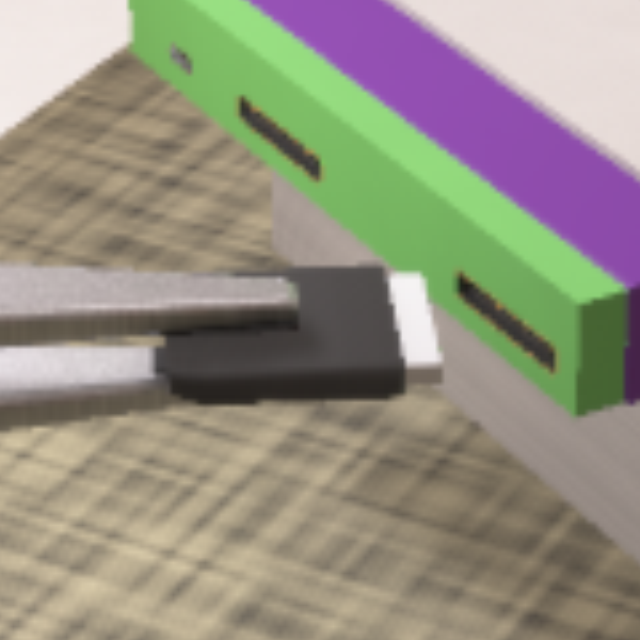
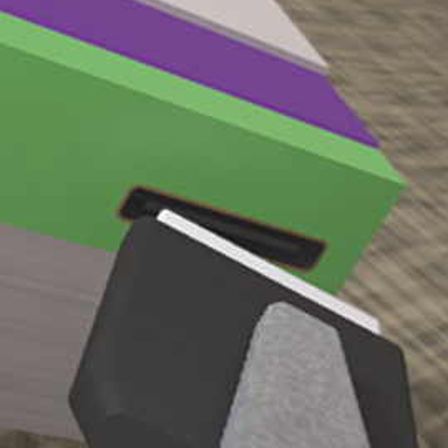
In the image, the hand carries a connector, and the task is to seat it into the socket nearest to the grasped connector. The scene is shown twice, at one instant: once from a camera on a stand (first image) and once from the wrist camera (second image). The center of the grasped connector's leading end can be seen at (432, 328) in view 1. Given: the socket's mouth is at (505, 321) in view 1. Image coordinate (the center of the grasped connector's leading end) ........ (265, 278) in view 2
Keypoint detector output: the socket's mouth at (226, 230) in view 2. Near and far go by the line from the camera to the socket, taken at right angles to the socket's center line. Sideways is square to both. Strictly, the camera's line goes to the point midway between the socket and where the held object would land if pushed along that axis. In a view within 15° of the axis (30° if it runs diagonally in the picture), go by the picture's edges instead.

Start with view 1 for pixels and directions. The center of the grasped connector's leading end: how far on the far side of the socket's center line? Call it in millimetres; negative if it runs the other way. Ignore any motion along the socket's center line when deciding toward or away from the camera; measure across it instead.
-1
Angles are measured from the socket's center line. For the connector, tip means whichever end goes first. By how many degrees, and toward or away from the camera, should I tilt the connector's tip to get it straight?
20.8 degrees, away from the camera.
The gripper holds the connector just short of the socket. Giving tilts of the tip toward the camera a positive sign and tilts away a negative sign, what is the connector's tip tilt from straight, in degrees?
+20.8°
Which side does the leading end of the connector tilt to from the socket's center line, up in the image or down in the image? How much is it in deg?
down, 14.7°
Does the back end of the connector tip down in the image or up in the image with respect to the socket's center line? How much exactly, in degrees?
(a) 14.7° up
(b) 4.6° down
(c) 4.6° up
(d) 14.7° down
a
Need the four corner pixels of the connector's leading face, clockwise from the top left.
(422, 273), (442, 364), (442, 385), (422, 293)
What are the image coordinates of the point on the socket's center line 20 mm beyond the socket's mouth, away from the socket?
(408, 351)
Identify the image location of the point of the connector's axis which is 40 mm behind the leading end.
(203, 337)
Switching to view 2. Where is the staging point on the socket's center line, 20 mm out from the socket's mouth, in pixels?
(277, 322)
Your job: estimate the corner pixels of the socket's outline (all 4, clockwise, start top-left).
(134, 185), (327, 244), (309, 271), (116, 215)
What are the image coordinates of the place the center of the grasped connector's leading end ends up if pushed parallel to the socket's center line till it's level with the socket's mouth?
(229, 214)
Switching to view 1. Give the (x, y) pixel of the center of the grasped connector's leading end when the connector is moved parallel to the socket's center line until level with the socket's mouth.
(502, 306)
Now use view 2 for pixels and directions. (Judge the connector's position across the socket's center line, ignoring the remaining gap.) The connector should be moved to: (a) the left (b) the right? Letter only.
a
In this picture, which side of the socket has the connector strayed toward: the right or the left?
It has strayed toward the right.
